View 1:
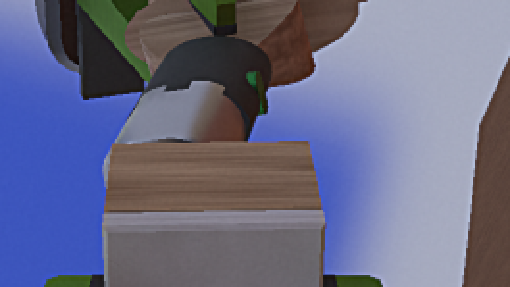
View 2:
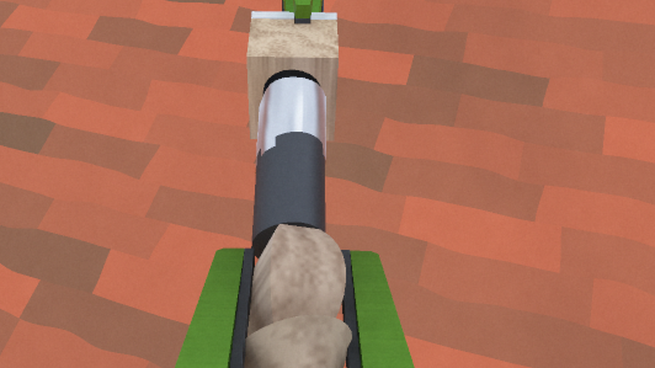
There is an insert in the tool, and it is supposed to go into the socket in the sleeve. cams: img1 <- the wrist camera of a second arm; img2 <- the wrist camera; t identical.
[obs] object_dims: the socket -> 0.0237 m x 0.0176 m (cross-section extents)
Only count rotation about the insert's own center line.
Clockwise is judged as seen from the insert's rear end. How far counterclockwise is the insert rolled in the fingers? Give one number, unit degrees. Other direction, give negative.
-15.0
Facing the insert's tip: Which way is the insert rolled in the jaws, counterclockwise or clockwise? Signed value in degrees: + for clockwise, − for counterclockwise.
-15.0
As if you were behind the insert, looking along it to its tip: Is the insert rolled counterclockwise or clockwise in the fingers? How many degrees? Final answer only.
Clockwise, 15.0 deg
